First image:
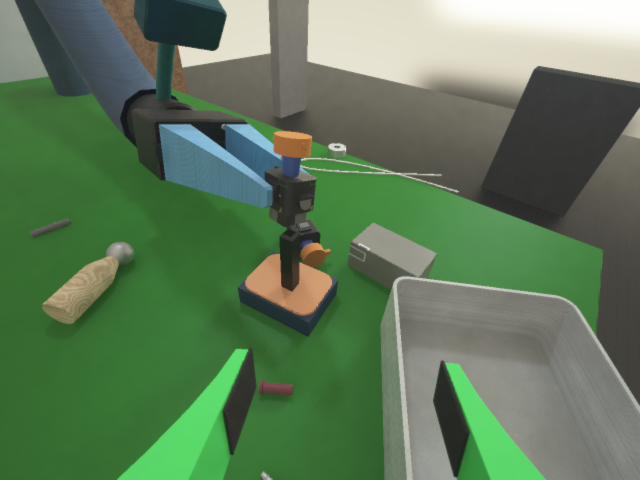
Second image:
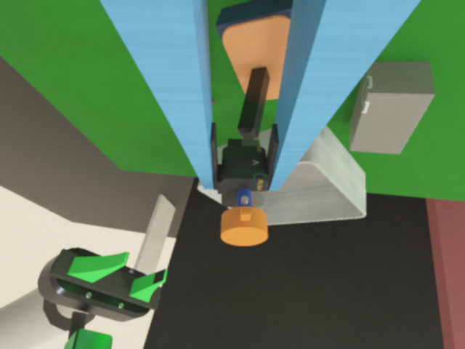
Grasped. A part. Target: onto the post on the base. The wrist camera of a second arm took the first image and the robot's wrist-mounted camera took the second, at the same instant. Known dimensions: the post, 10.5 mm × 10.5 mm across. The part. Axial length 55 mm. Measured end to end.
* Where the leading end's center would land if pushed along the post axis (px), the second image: (246, 134)
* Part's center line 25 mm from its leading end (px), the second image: (243, 184)
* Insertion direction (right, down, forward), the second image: [0.20, -0.87, 0.46]
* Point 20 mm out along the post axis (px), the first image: (289, 209)
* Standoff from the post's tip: 11.0 mm
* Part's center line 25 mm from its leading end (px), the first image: (289, 183)
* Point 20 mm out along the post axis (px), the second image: (241, 163)

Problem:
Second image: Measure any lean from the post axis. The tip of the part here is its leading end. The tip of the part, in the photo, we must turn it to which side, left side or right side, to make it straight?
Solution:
right

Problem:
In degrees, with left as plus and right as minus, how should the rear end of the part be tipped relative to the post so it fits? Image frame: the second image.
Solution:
+10°
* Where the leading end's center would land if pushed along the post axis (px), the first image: (287, 232)

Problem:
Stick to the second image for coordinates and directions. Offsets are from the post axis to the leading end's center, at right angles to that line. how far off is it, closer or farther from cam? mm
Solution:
closer, 1.5 mm

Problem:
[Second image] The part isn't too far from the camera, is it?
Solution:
No, it isn't.
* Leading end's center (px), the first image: (287, 219)

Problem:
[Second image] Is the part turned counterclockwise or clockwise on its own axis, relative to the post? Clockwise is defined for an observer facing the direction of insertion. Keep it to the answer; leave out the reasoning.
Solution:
Clockwise

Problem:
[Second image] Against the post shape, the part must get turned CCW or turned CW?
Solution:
CCW

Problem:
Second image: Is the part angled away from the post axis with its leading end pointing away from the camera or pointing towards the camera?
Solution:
Away

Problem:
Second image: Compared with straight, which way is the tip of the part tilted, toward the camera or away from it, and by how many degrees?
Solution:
Away from the camera, 9°
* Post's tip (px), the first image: (289, 232)
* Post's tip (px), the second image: (247, 136)
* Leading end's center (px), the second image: (243, 149)
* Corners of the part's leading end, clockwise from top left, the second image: (227, 138), (260, 138), (257, 159), (227, 158)
